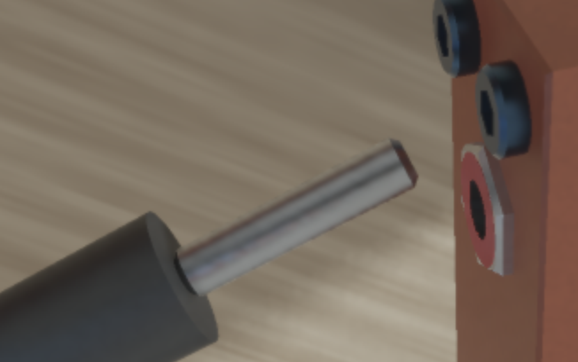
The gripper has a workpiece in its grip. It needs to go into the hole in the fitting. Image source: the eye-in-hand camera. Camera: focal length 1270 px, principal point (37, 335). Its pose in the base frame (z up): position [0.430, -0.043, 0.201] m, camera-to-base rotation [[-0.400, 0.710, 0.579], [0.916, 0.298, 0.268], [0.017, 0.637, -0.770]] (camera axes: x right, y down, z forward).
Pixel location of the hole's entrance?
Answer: (478, 209)

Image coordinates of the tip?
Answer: (409, 158)

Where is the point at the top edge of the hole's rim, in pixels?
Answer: (472, 179)

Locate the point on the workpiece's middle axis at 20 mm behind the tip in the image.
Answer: (159, 288)

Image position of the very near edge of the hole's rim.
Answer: (485, 209)

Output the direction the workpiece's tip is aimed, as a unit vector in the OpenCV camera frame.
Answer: [0.84, -0.44, -0.31]

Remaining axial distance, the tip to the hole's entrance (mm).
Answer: 4.9 mm

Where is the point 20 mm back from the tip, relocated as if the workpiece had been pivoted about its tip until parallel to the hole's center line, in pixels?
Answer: (127, 213)

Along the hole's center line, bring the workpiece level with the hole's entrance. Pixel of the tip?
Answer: (481, 144)

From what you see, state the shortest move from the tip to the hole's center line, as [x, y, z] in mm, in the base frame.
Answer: [5.0, 3.7, -0.9]

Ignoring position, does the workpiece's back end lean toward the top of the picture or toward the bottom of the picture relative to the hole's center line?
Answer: Down

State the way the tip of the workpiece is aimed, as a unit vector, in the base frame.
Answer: [-0.83, 0.56, -0.03]

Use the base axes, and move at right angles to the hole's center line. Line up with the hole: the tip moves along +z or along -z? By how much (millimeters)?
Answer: -z, 0.9 mm

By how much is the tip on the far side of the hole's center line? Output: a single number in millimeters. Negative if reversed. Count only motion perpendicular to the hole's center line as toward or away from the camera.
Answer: -4.3

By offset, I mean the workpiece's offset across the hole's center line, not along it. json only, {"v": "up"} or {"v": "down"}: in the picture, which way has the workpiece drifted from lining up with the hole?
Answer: {"v": "up"}

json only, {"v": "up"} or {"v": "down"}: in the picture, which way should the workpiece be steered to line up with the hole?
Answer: {"v": "down"}

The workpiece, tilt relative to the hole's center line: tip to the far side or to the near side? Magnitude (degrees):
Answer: Near side, 11°

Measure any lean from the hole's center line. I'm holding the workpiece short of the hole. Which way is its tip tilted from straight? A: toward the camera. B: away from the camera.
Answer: A

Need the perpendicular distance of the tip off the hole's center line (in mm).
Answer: 6.2 mm
